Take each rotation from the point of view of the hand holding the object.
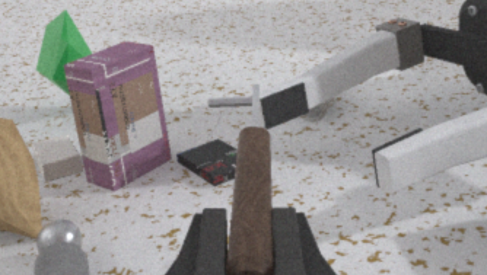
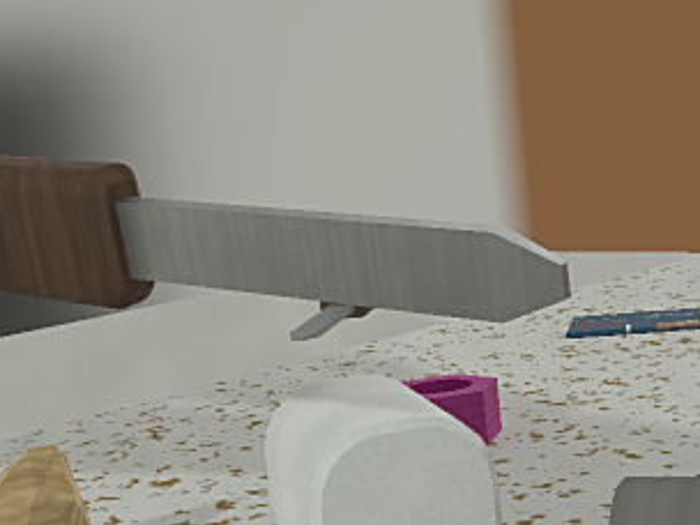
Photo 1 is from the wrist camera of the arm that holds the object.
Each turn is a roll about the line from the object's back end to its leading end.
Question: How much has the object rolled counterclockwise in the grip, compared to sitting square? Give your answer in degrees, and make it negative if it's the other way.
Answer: -3
